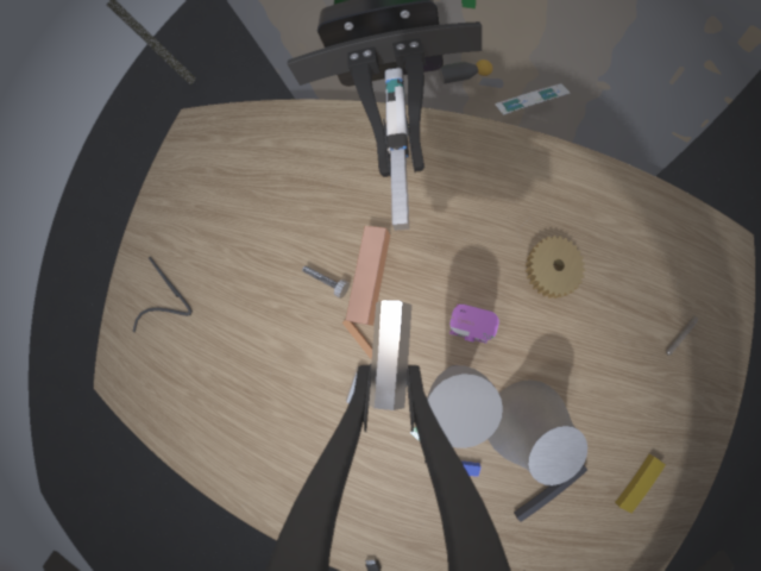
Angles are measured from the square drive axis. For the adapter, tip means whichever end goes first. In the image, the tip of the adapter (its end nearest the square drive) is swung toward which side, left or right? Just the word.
right

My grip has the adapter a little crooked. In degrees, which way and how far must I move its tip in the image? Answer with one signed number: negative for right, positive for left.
5°

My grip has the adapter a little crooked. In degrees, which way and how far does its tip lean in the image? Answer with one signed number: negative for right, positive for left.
-5°

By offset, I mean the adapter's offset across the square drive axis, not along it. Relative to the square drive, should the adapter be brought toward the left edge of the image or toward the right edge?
It should be brought toward the right edge.

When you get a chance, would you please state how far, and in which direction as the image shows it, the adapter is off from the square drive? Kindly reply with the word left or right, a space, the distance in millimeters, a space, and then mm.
left 3.4 mm
